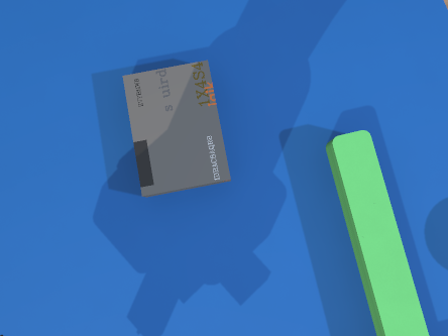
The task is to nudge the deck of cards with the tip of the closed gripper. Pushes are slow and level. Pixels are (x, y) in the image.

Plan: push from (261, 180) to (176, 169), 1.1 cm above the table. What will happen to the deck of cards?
It slides, and turns clockwise by about 40° (seen from above).

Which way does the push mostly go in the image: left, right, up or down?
left
